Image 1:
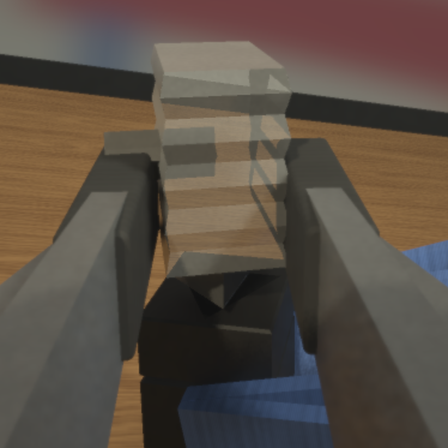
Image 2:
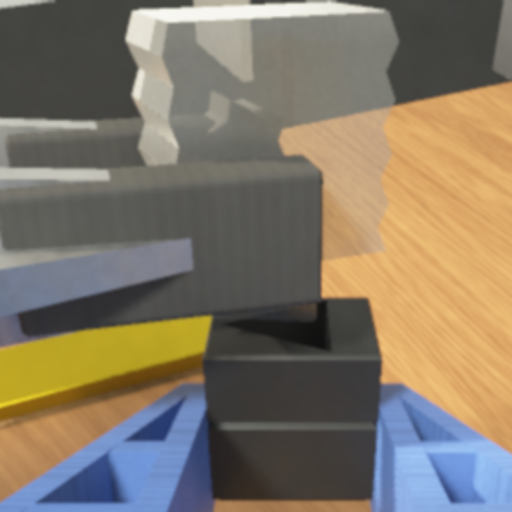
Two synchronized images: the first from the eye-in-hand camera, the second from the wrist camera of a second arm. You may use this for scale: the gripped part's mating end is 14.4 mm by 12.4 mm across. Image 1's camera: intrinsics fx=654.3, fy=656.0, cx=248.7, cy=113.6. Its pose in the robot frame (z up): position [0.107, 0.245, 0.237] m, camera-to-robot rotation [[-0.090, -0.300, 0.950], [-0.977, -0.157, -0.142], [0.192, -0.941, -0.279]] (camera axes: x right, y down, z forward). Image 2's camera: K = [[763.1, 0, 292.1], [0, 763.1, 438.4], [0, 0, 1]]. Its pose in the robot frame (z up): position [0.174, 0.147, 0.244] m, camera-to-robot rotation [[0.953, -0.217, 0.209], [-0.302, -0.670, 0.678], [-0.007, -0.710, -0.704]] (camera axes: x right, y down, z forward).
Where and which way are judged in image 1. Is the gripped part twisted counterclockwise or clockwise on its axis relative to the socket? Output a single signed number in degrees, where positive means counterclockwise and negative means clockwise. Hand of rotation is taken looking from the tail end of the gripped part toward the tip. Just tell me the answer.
+23
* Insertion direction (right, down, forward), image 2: [0.00, 0.84, 0.54]
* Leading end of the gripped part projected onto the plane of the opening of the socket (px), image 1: (216, 296)
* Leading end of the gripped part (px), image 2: (267, 307)
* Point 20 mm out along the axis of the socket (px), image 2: (292, 176)
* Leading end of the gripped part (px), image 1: (215, 282)
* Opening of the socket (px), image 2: (292, 324)
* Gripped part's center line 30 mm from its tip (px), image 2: (259, 67)
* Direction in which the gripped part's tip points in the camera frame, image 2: [0.01, 0.83, 0.55]
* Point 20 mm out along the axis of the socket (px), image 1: (219, 167)
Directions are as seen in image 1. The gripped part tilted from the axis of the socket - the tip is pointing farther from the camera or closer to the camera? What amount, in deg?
Farther, 1 degree
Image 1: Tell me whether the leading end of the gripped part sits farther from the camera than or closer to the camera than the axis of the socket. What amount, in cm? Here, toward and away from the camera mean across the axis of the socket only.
Closer, 0.34 cm
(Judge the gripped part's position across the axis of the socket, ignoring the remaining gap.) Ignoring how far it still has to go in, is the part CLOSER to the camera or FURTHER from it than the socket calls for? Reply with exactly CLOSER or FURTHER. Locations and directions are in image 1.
CLOSER
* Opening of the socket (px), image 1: (222, 285)
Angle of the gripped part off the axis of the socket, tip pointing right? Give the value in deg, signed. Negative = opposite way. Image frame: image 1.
-1
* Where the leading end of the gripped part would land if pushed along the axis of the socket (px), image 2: (267, 323)
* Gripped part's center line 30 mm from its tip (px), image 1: (212, 93)
